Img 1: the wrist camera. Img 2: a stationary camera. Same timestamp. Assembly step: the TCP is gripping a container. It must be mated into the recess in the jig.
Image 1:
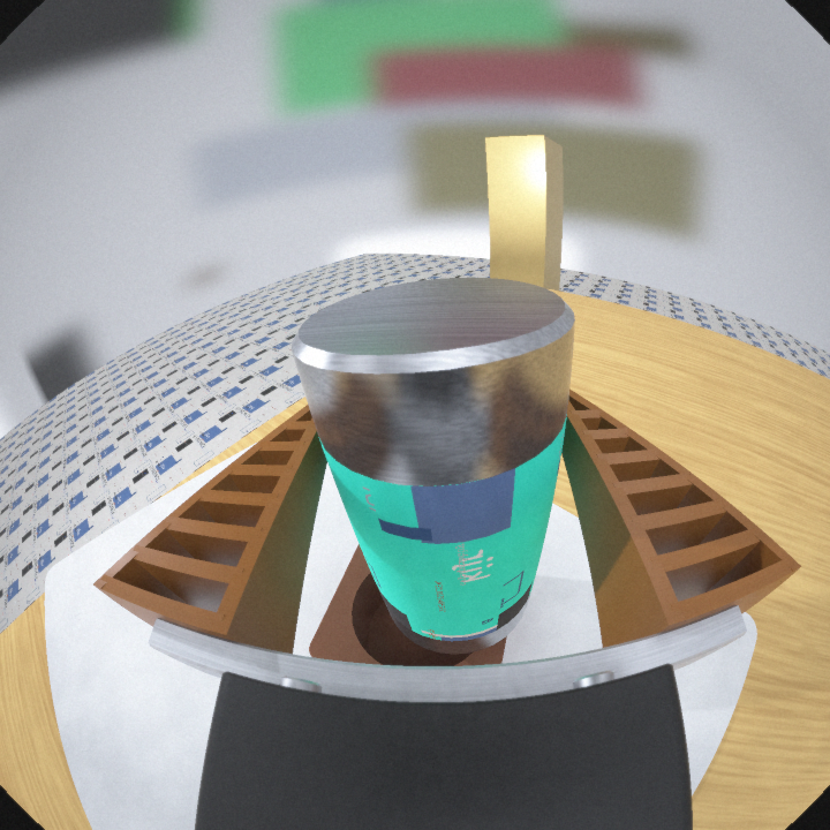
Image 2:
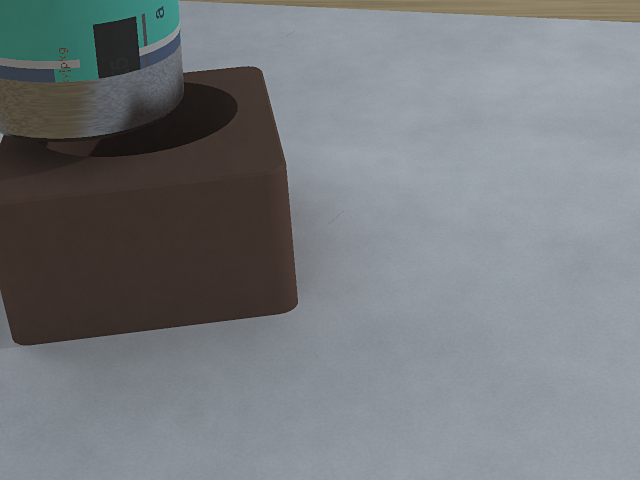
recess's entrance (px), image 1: (420, 608)
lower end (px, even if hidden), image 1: (457, 590)
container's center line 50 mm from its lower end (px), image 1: (451, 518)
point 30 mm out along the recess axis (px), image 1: (415, 579)
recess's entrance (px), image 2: (136, 116)
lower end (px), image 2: (79, 101)
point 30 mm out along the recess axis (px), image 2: (121, 20)
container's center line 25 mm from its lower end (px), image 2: (69, 19)
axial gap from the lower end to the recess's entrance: 9.4 mm
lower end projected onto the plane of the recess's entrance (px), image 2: (85, 131)
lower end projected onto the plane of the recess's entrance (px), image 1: (457, 598)
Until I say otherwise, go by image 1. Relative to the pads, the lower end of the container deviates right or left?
right
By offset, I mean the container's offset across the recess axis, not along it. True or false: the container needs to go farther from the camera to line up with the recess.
False
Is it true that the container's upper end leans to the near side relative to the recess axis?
no
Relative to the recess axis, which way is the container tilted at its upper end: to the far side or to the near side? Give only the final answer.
far side
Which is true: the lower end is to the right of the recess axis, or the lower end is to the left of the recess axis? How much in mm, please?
right, 16.9 mm
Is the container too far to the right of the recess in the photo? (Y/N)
Y
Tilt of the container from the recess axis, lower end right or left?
right
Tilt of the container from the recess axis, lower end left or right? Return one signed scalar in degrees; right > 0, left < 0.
2.8
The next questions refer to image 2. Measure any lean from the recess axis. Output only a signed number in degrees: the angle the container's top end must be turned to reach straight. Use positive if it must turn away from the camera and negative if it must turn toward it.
2.7
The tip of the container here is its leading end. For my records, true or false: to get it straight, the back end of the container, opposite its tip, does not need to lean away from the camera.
False
